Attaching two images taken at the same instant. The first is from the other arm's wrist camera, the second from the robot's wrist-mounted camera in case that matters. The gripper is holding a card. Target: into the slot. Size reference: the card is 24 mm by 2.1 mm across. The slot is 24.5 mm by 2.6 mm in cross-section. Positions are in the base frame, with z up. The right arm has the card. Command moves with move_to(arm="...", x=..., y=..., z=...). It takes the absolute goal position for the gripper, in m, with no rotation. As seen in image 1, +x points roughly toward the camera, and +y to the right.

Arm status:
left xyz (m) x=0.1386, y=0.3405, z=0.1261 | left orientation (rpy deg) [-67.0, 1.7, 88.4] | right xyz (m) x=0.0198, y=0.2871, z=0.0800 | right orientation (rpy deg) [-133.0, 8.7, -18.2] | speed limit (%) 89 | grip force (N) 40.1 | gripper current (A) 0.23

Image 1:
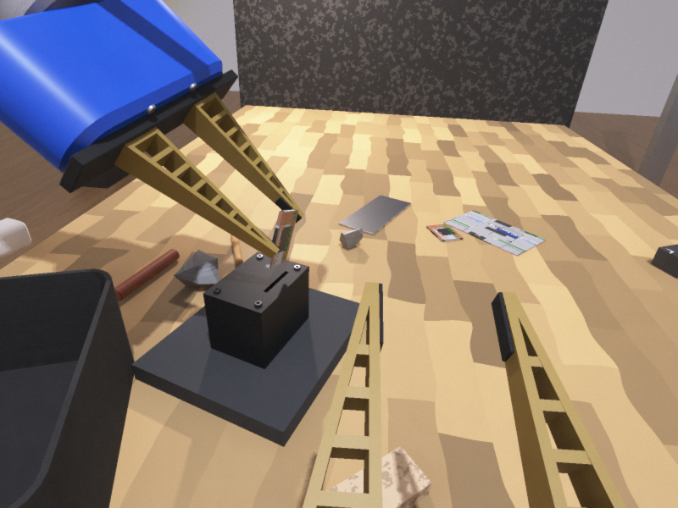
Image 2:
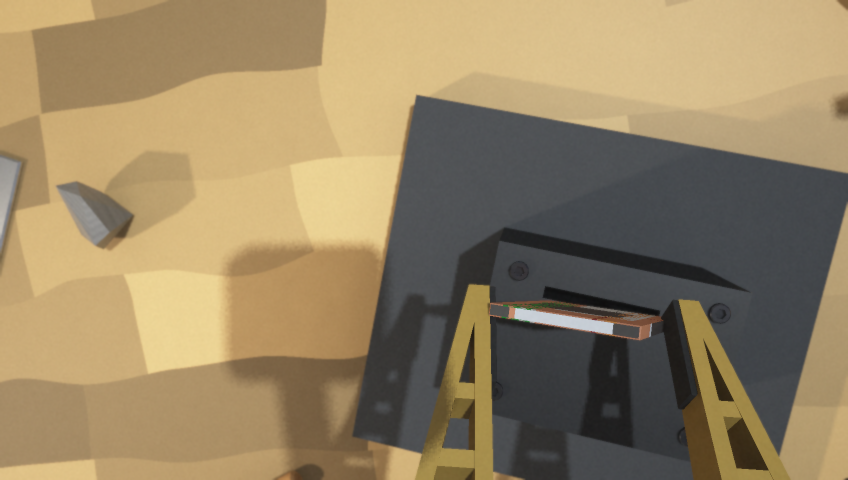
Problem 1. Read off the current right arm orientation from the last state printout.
[-133.0, 8.7, -18.2]

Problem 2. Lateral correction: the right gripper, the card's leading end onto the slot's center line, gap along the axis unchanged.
move_to(arm="right", x=0.0197, y=0.2869, z=0.0800)
